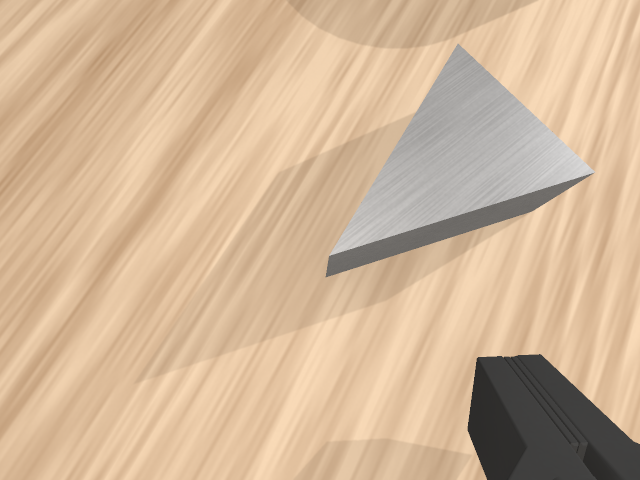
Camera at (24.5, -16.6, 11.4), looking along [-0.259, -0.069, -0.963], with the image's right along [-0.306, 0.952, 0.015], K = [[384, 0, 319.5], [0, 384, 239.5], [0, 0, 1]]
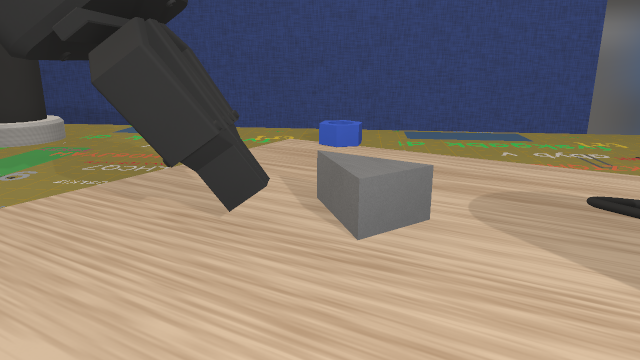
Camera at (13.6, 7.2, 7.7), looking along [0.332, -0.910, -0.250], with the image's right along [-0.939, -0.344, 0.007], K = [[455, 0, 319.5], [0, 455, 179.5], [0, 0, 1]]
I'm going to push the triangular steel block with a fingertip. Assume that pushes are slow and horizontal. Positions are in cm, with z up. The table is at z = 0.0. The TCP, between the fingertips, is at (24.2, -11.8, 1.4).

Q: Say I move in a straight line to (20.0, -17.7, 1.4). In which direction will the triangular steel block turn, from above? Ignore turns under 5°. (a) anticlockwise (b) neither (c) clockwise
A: c

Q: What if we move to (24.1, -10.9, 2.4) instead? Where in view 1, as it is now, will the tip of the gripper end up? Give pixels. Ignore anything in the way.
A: (566, 409)

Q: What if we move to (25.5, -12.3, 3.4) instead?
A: (519, 473)
